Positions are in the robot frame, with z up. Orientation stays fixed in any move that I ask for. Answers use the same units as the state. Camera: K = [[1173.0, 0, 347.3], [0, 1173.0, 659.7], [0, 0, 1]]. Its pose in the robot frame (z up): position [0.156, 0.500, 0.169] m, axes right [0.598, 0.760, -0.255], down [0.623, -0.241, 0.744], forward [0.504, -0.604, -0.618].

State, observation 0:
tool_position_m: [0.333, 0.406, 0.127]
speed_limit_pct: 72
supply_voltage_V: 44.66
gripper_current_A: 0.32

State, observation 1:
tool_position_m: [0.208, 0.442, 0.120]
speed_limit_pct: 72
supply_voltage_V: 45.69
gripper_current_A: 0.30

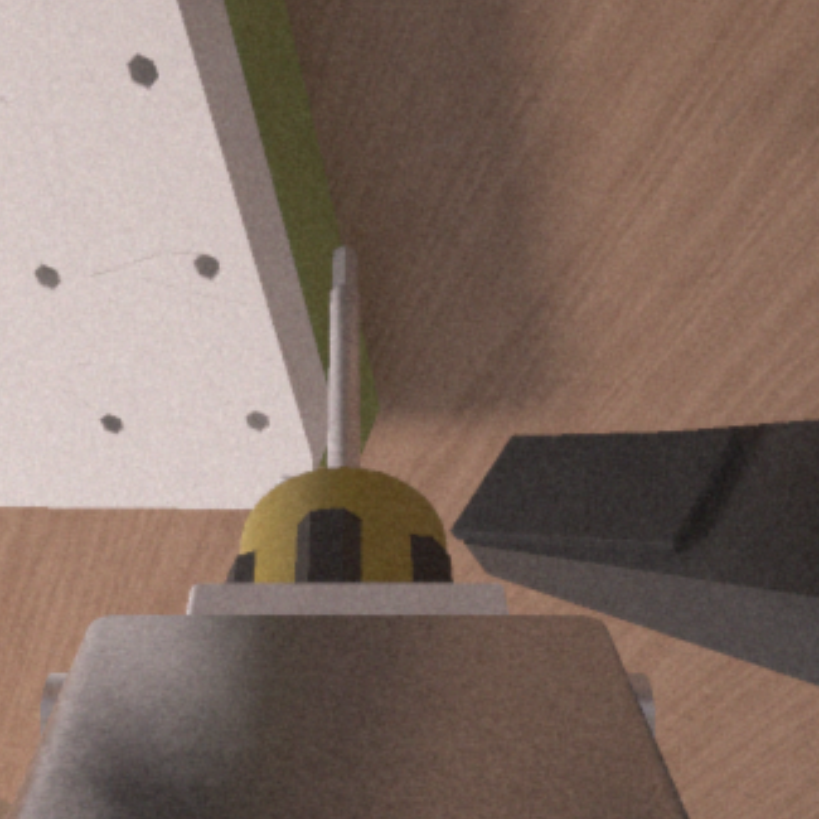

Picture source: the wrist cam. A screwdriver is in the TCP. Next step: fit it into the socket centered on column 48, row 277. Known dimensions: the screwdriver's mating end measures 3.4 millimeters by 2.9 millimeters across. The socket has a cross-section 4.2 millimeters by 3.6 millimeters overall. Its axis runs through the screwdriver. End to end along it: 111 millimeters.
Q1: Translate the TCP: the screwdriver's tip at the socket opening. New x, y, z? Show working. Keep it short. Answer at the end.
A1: Now at [0.208, 0.442, 0.120]
Move by [-0.017, -0.048, -0.008]
x: 0.208 - 0.017 = 0.191
y: 0.442 - 0.048 = 0.394
z: 0.120 - 0.008 = 0.112
Final answer: [0.191, 0.394, 0.112]

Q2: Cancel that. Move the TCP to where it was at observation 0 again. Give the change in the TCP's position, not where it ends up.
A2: [0.125, -0.036, 0.007]
